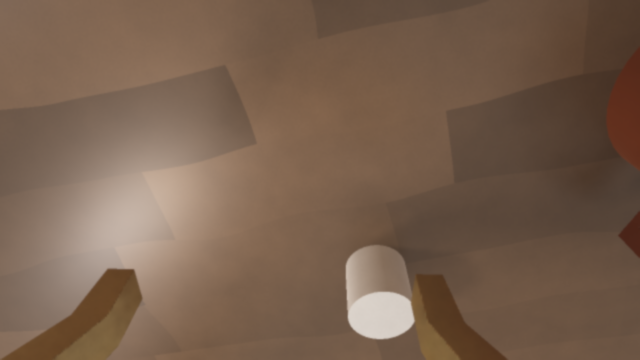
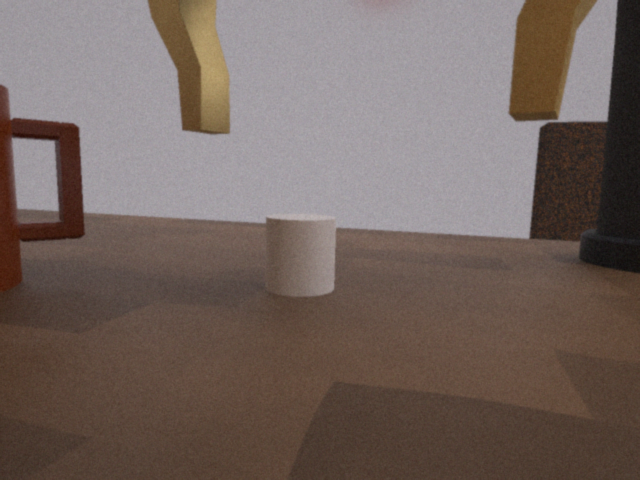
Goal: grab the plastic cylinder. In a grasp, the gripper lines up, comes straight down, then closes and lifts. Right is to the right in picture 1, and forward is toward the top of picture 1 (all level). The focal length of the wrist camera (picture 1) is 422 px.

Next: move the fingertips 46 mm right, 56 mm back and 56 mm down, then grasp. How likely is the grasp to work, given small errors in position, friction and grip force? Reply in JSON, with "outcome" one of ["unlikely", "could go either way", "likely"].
{"outcome": "likely"}

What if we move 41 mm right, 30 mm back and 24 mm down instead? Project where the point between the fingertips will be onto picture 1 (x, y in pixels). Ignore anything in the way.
(378, 298)

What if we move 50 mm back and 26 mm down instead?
(287, 325)

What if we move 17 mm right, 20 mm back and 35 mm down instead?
(322, 264)

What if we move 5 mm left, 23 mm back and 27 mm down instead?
(274, 281)
